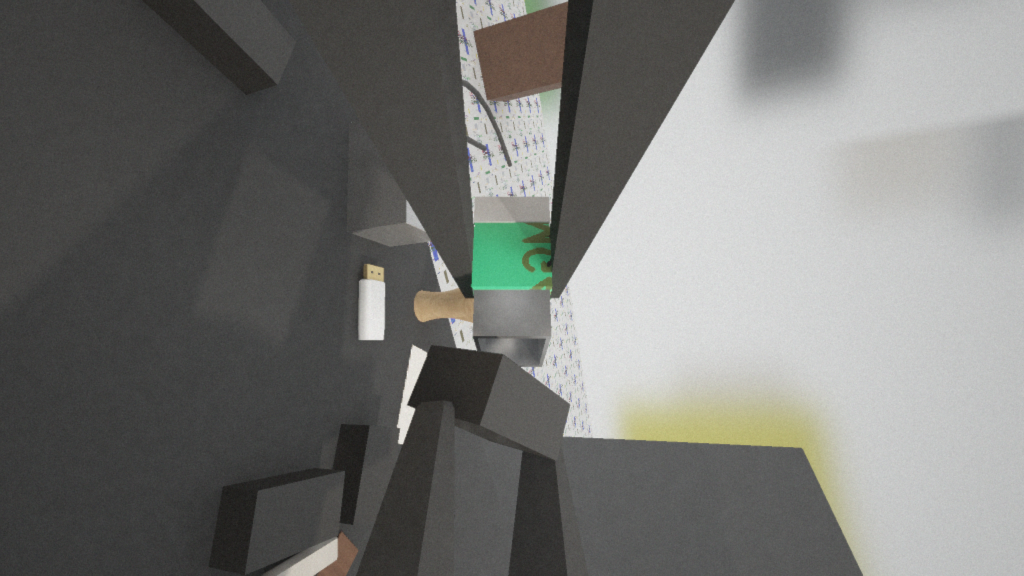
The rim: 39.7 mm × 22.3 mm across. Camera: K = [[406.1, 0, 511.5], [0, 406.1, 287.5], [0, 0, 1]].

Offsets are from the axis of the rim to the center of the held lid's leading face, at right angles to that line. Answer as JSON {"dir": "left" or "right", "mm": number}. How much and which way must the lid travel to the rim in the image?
{"dir": "right", "mm": 2}

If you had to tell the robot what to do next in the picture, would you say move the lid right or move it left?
I'd say move it right.

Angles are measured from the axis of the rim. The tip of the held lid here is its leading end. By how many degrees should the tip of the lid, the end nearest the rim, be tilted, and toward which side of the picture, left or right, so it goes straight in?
17° to the left

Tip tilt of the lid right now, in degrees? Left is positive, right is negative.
-17°

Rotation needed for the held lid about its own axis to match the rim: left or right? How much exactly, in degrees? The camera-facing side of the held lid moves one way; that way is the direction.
32 deg right

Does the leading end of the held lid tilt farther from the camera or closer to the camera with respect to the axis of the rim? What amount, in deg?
1 deg farther

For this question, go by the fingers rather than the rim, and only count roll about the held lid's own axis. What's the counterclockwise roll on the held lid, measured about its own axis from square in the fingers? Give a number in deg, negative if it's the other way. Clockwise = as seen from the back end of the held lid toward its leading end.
-5

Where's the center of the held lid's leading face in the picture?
[505, 375]

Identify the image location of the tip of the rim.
[511, 353]

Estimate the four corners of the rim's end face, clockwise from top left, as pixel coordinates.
[472, 335], [551, 335], [542, 367], [481, 367]

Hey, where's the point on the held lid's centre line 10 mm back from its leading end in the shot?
[495, 407]

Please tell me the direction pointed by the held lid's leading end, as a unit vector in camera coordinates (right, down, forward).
[0.30, -0.87, 0.40]

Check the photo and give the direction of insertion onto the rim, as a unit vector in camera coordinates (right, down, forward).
[0.00, -0.92, 0.40]

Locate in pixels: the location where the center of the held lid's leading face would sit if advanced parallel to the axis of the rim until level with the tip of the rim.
[505, 352]

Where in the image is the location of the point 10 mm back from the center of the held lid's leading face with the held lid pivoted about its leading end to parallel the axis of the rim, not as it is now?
[505, 408]

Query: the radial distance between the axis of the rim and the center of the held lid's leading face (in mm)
2
